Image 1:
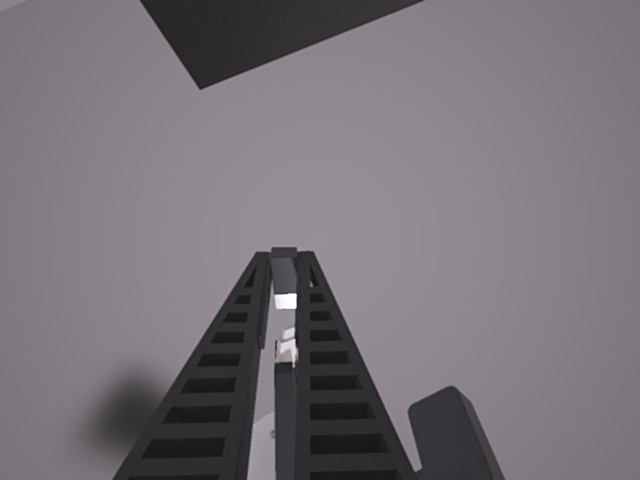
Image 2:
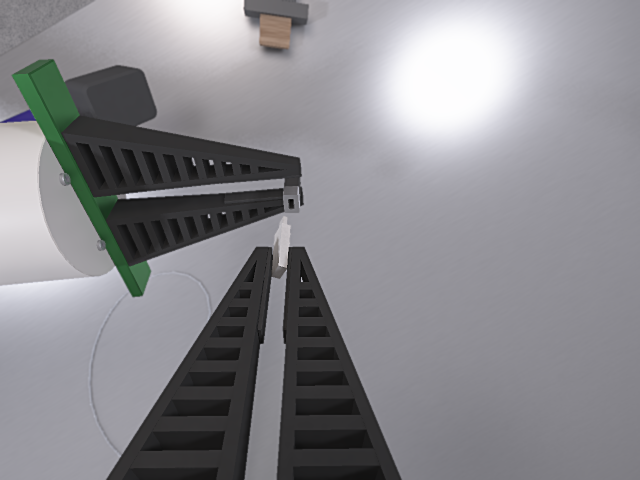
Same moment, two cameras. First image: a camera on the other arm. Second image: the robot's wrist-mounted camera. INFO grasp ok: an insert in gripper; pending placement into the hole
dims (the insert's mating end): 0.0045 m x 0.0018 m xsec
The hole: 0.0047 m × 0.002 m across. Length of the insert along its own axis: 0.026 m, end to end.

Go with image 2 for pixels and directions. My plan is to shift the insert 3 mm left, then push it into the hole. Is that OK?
Not yet. That move goes the wrong way. Swing the insert's rear end 8° to the near side, pivoting on its tip. Turn it 28° counterclockwise, as seen from its rear end. Shift the insert 3 mm right. Then slide it straight in.
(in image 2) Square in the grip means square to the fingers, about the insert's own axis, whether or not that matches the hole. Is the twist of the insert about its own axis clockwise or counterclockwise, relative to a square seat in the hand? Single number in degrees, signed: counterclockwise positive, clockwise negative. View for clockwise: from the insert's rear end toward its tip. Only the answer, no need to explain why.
-26
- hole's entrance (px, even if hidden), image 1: (287, 302)
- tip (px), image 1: (289, 327)
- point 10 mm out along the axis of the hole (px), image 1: (288, 320)
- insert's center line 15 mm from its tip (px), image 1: (286, 352)
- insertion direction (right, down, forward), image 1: [0.00, -0.83, -0.56]
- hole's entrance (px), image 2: (291, 204)
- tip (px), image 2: (283, 220)
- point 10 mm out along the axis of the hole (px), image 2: (290, 218)
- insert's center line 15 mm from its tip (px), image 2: (281, 248)
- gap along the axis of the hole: 11 mm
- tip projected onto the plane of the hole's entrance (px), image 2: (285, 204)
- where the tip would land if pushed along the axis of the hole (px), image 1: (287, 307)
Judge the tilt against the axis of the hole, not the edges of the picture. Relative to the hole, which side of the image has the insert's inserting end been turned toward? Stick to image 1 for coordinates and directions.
Right
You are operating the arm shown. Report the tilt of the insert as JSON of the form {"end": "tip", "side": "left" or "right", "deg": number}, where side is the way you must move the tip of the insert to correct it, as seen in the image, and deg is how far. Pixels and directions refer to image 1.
{"end": "tip", "side": "left", "deg": 8}
